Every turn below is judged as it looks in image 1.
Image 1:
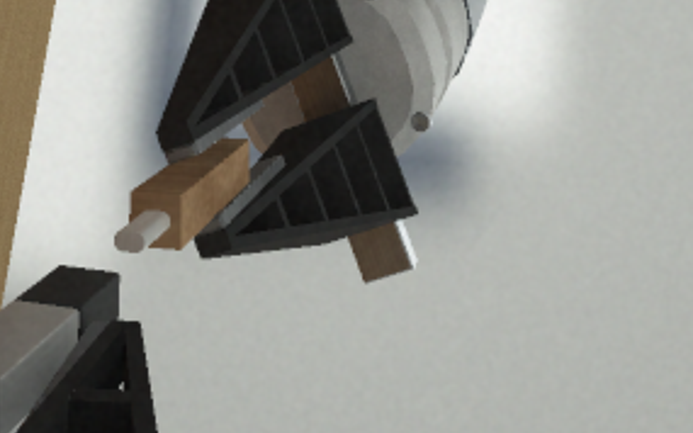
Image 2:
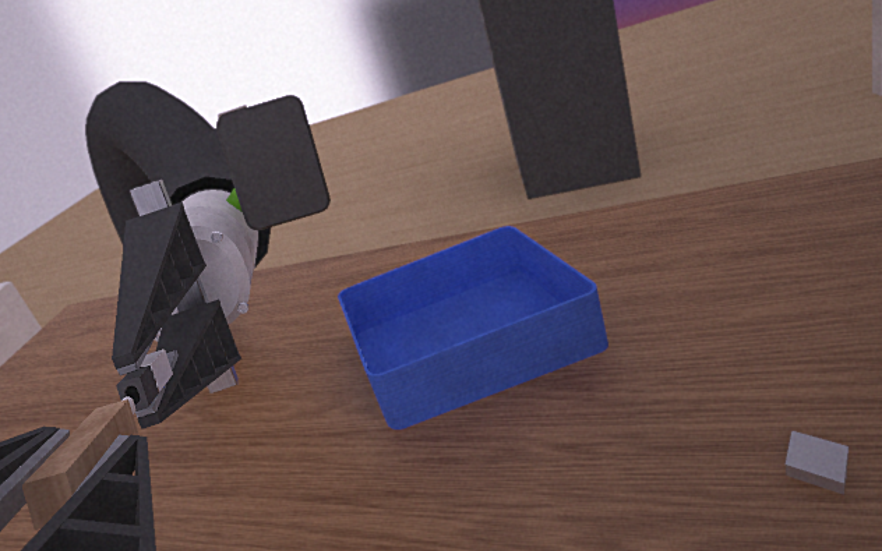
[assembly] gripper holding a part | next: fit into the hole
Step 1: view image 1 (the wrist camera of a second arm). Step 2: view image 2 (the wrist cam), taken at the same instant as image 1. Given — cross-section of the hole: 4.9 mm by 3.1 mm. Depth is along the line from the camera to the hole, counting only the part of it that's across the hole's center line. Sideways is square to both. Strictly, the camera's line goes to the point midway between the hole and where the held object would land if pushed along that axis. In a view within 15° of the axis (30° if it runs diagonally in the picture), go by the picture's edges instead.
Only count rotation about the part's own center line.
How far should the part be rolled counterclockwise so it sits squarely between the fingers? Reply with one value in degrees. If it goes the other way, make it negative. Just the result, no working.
22
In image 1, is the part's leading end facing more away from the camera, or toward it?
toward
